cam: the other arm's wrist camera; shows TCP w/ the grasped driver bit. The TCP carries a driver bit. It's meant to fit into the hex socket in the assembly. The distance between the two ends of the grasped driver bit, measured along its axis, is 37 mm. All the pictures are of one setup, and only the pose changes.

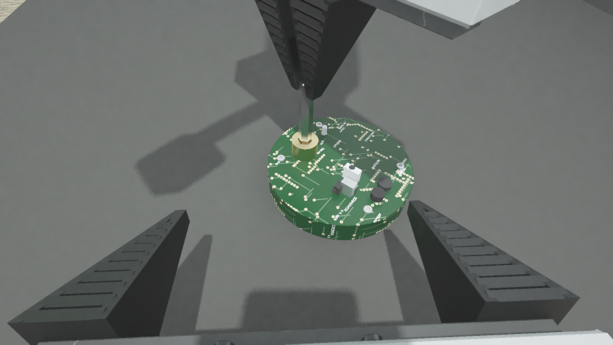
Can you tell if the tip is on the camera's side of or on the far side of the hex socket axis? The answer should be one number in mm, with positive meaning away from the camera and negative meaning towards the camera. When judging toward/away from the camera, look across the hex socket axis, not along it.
0.0
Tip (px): (305, 137)
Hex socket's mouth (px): (304, 139)
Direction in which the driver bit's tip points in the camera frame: [-0.04, 0.65, 0.76]

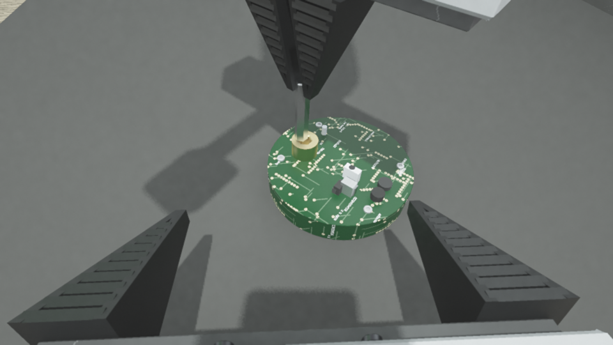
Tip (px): (301, 137)
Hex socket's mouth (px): (304, 139)
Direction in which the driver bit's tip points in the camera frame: [-0.04, 0.65, 0.76]
